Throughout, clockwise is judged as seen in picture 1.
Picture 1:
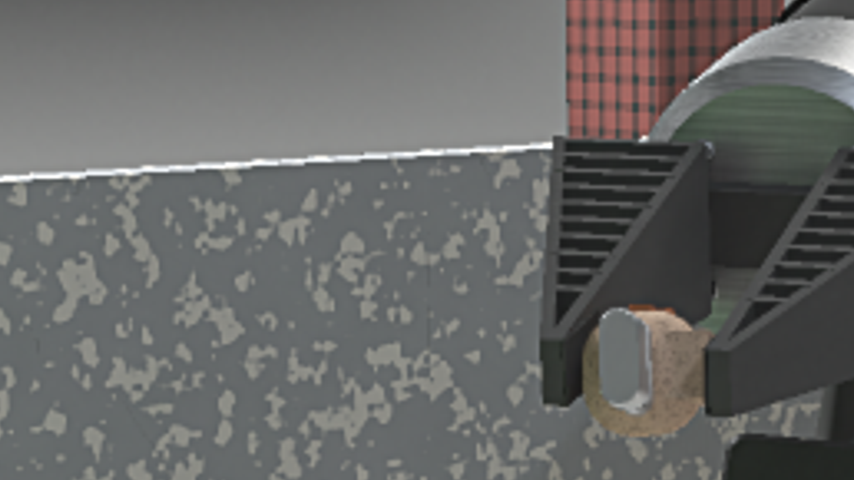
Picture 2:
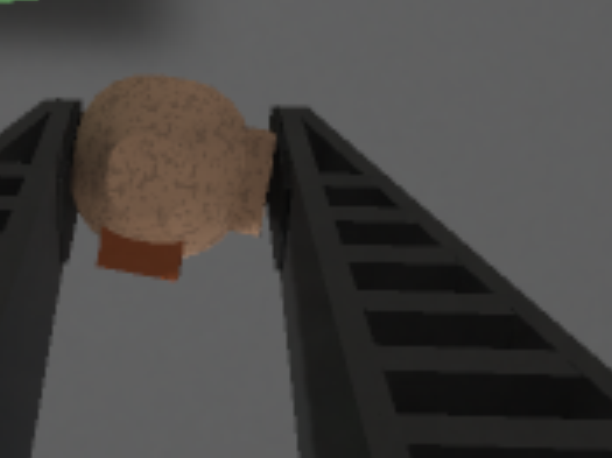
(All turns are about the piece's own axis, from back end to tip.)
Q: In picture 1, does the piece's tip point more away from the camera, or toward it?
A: Toward
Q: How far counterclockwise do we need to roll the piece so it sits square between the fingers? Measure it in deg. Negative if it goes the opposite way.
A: -7
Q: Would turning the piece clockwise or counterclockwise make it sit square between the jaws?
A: Clockwise
